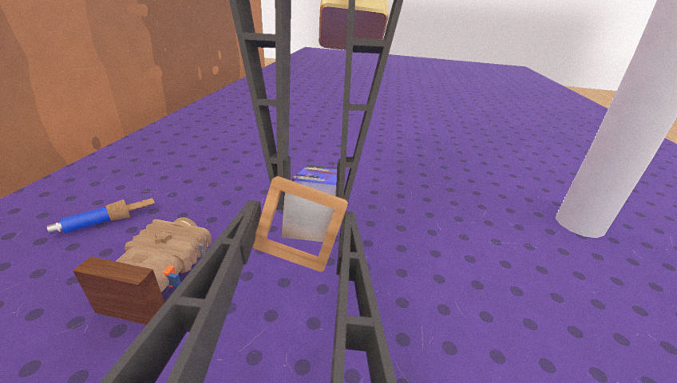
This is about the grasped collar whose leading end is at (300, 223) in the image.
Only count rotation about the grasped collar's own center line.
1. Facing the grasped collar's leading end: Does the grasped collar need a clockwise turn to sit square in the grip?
Yes
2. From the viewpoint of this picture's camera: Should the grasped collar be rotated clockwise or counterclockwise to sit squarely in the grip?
Counterclockwise
